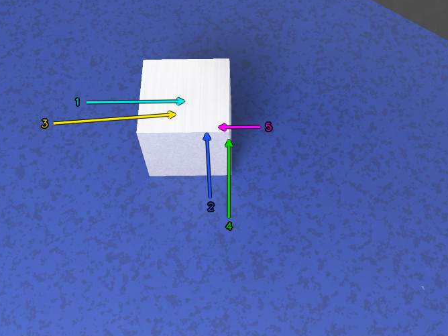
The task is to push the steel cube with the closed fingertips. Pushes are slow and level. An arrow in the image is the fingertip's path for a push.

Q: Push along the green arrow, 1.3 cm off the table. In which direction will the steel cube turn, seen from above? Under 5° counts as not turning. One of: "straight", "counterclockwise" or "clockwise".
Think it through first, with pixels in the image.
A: The push goes from (228, 217) to (228, 140).
In the image, it goes mostly up.
The center of mass is at (188, 118). Projected to the push's height, it's at (189, 128).
The push's line passes right of the center of mass.
Pushing up, right of the center of mass, turns it counterclockwise.
Answer: counterclockwise
